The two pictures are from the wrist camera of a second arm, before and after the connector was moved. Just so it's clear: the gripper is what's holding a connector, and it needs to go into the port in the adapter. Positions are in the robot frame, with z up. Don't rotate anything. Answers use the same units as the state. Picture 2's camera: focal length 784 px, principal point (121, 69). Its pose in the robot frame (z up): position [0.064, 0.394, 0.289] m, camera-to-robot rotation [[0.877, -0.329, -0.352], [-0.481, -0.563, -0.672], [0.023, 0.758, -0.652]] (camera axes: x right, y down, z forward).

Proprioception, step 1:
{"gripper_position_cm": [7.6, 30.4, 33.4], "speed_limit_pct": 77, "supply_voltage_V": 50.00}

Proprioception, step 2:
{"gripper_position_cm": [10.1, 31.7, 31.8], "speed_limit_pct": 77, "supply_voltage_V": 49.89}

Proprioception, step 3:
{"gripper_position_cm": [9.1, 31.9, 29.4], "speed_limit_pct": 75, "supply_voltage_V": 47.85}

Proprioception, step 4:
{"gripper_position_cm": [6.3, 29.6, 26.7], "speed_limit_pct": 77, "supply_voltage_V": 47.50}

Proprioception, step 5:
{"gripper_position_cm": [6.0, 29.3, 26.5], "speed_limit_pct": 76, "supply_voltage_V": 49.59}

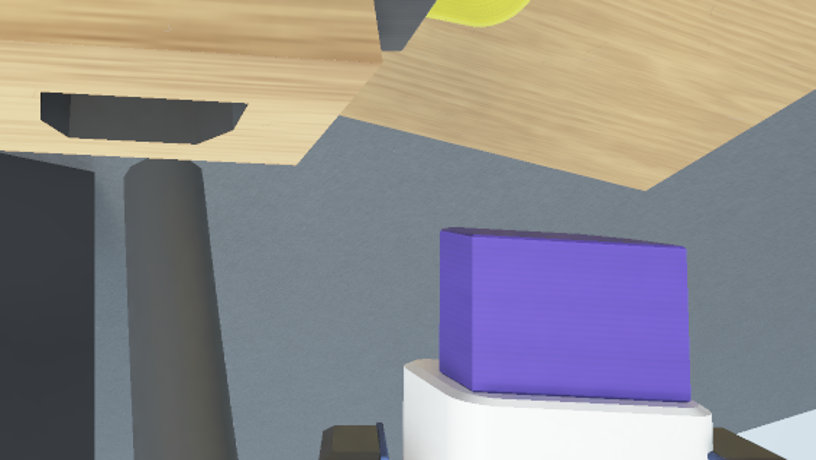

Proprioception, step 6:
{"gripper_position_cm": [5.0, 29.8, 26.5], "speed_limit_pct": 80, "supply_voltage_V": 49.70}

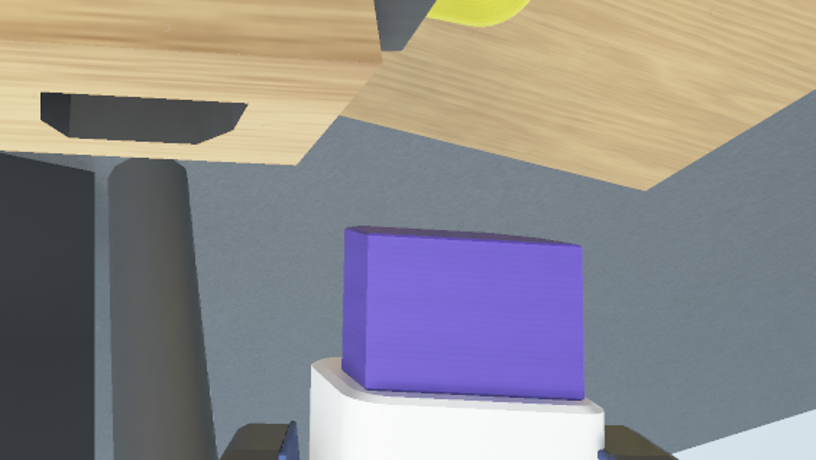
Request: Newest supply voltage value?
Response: 49.70 V
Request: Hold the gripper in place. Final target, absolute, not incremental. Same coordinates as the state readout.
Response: [5.0, 29.8, 26.5]
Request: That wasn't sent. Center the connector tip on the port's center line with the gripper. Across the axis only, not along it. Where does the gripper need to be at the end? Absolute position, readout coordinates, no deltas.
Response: [2.0, 31.6, 26.4]
